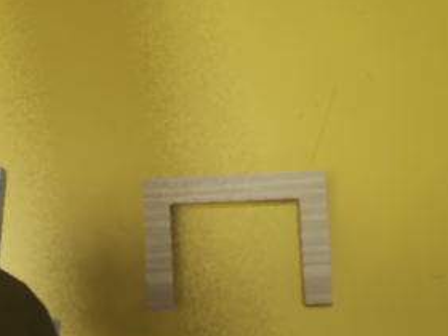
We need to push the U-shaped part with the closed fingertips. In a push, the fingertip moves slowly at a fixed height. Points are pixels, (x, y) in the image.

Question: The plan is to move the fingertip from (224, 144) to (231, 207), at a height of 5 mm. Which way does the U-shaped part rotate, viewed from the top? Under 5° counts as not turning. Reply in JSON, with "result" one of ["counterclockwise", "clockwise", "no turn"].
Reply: {"result": "no turn"}

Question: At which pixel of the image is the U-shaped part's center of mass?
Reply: (234, 223)
